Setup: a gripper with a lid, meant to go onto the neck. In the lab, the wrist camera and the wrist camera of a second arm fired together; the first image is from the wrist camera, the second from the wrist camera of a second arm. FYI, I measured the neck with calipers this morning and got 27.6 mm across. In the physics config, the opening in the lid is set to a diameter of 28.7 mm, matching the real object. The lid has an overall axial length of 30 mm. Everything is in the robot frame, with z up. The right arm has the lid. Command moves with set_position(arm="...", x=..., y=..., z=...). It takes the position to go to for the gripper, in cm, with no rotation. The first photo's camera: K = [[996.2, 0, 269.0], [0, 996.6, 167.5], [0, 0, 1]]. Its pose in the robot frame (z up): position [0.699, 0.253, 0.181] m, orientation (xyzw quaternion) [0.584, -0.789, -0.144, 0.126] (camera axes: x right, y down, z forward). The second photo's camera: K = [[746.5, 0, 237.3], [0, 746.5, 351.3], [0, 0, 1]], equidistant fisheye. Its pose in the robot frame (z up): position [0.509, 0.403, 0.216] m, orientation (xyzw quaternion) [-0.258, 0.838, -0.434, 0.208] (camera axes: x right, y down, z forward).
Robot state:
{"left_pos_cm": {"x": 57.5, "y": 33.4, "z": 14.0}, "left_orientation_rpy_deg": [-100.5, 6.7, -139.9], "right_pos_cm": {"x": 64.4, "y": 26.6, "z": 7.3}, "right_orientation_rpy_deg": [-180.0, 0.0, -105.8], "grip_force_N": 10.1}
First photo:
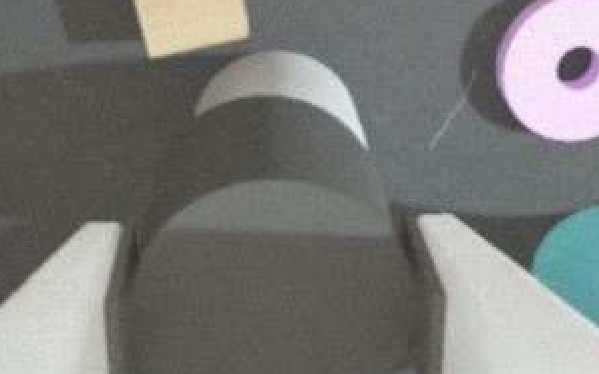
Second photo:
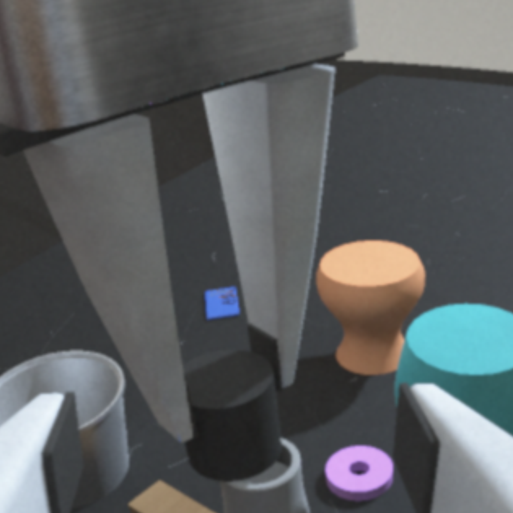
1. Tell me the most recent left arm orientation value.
[-100.5, 6.7, -139.9]
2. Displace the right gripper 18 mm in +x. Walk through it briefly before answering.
Now at {"x": 64.4, "y": 26.6, "z": 7.3}
Move by {"x": 1.8, "y": 0.0, "z": 0.0}
x: 64.4 + 1.8 = 66.2
y: 26.6 + 0.0 = 26.6
z: 7.3 + 0.0 = 7.3
Answer: set_position(arm="right", x=66.2, y=26.6, z=7.3)
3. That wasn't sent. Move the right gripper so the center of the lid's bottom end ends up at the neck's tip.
set_position(arm="right", x=63.5, y=26.5, z=7.2)
